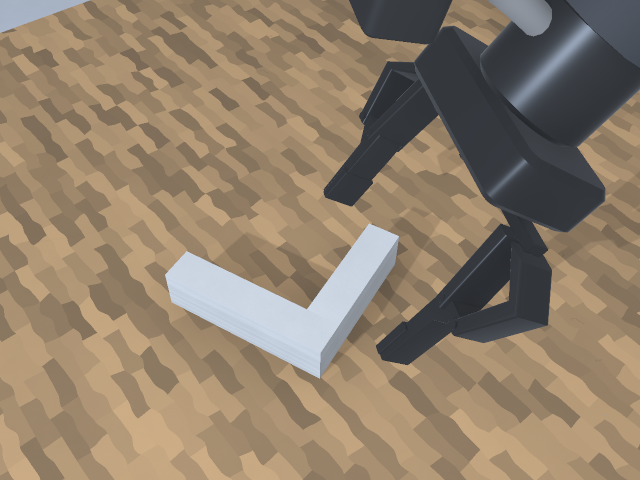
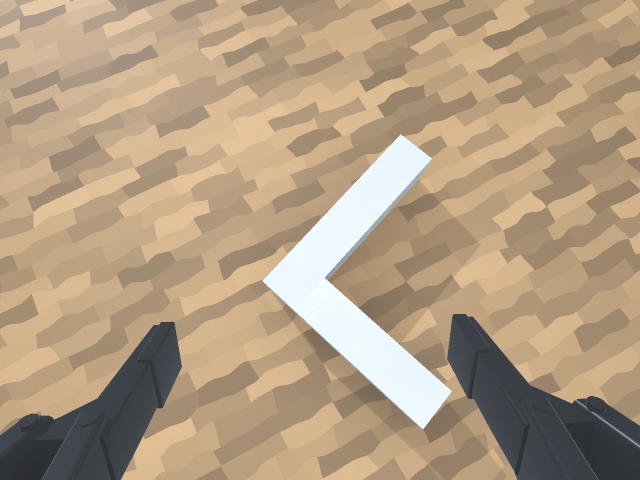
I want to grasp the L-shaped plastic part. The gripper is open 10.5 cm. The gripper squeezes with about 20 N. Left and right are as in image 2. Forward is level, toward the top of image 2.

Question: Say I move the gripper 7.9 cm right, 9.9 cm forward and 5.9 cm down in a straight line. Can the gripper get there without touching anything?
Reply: No
